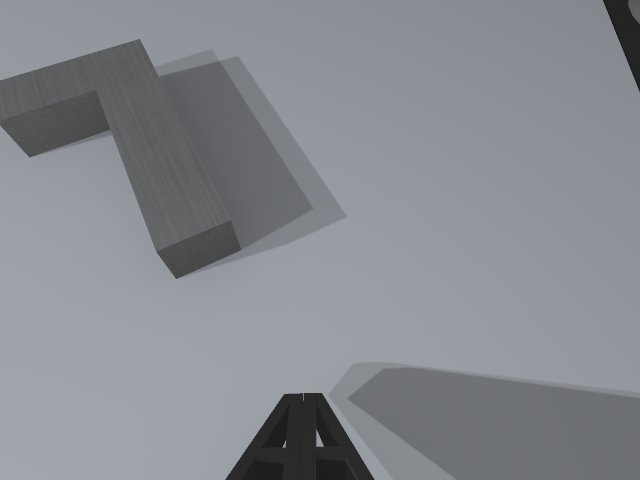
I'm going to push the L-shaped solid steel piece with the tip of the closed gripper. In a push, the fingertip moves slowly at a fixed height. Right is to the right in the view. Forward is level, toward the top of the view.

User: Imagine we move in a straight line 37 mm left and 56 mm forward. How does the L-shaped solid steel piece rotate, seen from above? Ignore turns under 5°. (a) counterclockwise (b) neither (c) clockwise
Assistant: b
